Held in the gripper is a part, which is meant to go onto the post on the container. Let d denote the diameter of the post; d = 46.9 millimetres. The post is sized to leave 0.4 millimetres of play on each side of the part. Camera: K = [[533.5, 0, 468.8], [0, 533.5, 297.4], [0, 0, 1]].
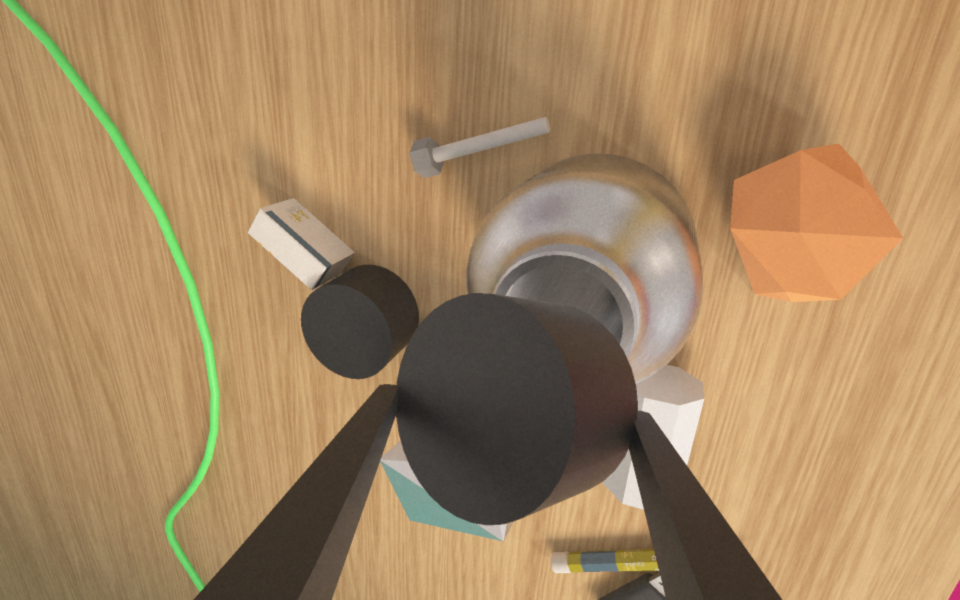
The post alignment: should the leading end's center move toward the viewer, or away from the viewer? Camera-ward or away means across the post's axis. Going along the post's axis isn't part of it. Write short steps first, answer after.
Leading end at [546, 396], post at [559, 323]
Gap along the axis ≈ 28.9 mm
Pushed straight on, it lands at [565, 350]
Its miss has a component of 21.5 px away from the viewer
Scale that way ≈ 2.82 px/mm
Offset = 21.5 / 2.82 = 7.6 mm
Answer: Toward
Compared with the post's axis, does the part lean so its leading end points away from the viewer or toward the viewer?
Away
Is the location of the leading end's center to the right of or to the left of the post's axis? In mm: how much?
5.1 mm right
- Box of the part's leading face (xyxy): [473, 303, 638, 495]
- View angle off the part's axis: 31°
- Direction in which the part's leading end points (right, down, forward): [0.63, 0.08, 0.77]
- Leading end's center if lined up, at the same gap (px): [539, 366]
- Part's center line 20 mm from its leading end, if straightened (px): [529, 440]
